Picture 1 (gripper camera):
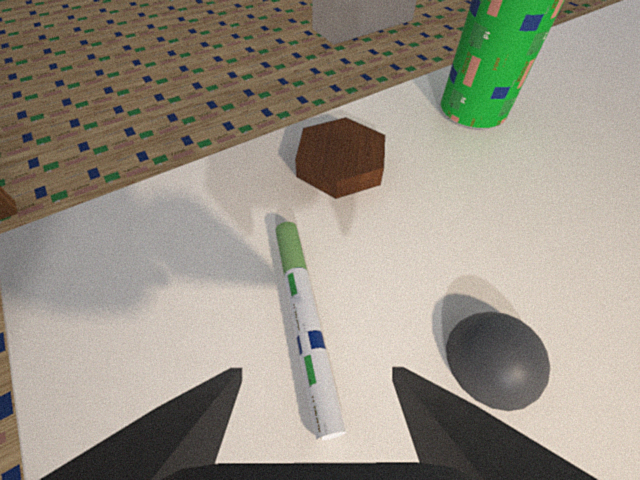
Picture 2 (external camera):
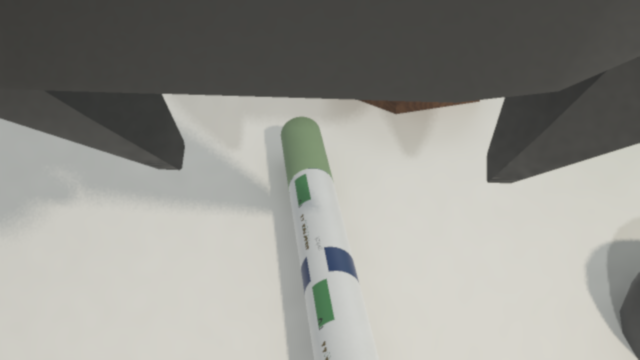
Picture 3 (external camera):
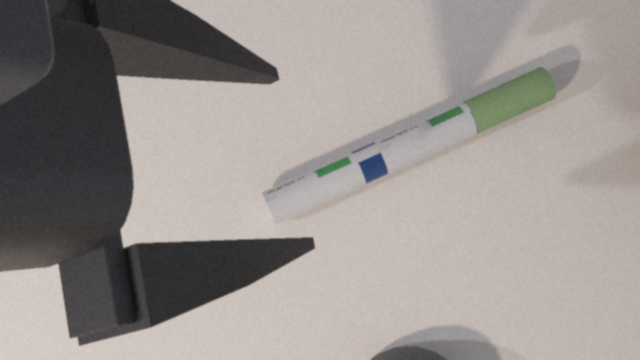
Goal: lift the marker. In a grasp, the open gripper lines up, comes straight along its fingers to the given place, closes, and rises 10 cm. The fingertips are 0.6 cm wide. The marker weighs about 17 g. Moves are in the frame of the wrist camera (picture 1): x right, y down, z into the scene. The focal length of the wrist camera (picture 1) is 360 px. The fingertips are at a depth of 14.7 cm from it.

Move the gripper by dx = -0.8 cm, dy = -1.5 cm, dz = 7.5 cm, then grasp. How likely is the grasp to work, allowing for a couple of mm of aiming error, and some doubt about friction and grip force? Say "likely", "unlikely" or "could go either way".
unlikely

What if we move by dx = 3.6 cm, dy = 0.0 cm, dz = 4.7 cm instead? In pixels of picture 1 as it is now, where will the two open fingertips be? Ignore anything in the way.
[327, 341] and [440, 340]

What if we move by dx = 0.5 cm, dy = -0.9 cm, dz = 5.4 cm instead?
[271, 322] and [380, 322]

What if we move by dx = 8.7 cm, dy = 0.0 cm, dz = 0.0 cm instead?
[456, 373] and [604, 372]

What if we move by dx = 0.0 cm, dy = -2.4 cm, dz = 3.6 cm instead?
[257, 299] and [377, 299]

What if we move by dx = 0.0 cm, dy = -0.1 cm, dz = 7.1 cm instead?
[267, 328] and [368, 328]

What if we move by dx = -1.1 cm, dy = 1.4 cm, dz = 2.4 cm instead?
[229, 384] and [357, 384]

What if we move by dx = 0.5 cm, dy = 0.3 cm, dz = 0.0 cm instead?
[253, 381] and [403, 381]
